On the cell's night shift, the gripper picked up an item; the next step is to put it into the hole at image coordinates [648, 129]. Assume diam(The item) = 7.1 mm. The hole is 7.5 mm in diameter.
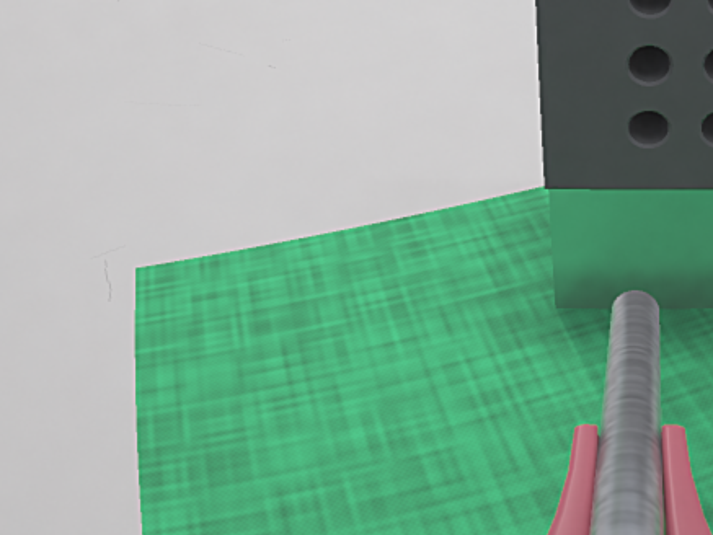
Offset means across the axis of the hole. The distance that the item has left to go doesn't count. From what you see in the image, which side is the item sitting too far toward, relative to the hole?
The left

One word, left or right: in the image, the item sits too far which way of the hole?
left

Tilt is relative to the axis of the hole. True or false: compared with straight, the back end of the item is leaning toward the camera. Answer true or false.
true

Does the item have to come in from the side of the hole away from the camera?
Yes

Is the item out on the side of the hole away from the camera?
Yes
